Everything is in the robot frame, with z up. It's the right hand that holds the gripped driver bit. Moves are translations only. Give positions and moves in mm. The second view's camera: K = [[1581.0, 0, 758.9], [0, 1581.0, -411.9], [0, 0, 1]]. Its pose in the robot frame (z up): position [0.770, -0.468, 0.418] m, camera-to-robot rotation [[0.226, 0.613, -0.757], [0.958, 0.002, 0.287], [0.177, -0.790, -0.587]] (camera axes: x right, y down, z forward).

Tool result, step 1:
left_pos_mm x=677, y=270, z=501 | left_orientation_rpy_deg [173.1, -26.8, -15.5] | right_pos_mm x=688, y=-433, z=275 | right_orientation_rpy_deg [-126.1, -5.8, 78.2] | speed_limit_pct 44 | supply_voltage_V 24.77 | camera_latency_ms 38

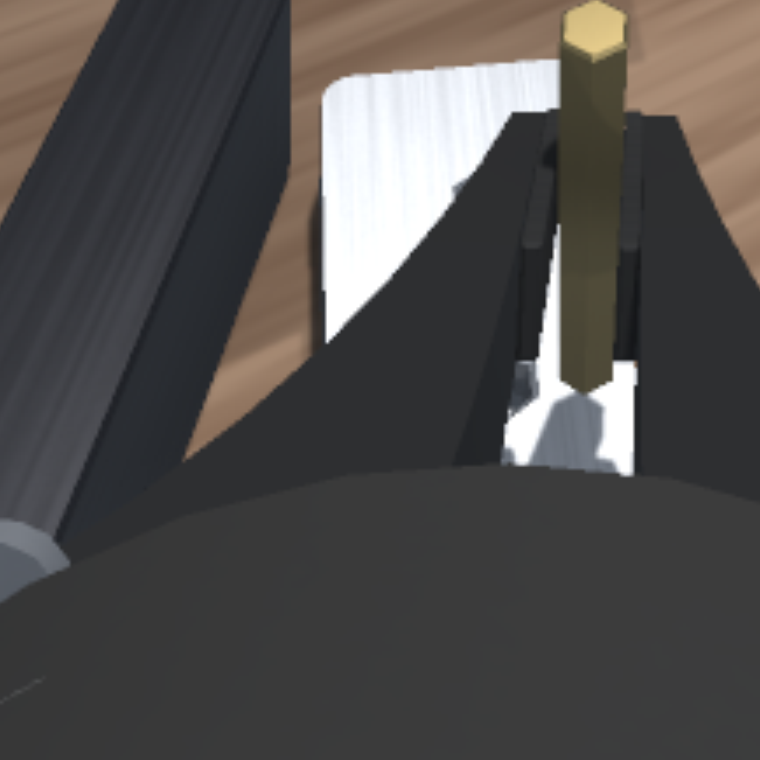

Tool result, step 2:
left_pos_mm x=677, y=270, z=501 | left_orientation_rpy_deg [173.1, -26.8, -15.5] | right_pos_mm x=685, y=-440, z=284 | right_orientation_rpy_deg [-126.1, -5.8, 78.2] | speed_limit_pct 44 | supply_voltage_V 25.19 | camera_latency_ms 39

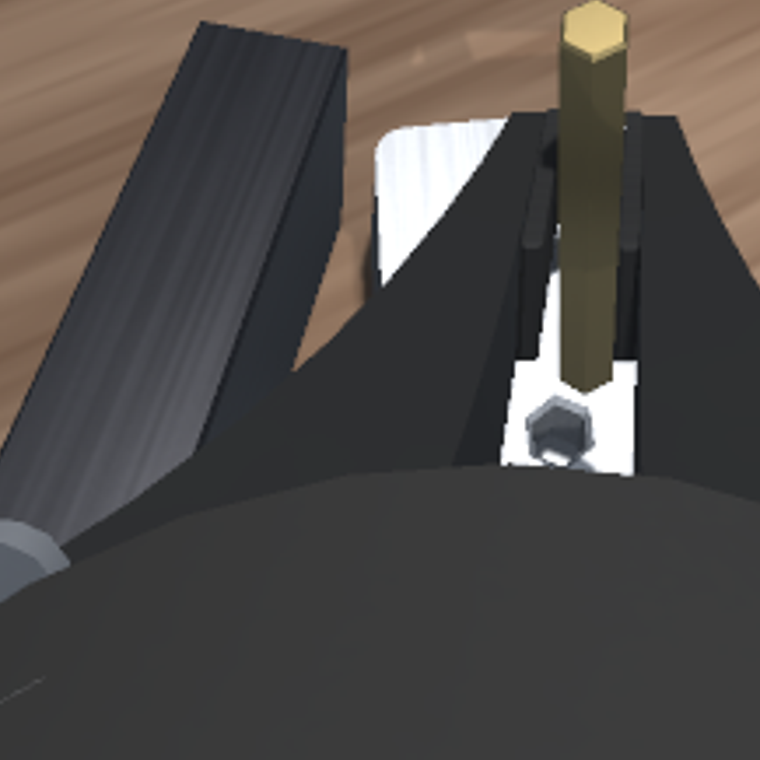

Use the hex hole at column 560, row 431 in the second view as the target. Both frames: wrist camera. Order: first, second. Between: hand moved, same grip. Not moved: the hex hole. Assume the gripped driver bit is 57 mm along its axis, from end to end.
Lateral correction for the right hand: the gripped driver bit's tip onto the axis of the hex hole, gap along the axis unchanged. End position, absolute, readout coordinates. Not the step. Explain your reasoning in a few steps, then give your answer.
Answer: Now at x=685, y=-440, z=284
Move by x=-1, y=-1, z=0
x: 685 - 1 = 684
y: -440 - 1 = -441
z: 284 + 0 = 284
Final answer: x=684, y=-441, z=284

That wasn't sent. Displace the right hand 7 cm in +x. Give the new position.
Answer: x=755, y=-440, z=284

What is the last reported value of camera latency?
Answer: 39 ms
